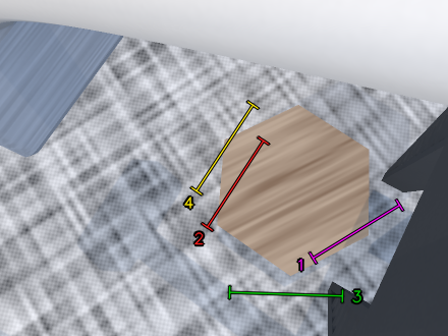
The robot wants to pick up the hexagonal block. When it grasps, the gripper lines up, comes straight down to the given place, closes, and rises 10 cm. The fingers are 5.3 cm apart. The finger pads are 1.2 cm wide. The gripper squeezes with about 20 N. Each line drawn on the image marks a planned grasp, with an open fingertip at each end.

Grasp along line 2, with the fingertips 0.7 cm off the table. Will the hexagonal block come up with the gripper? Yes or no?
No
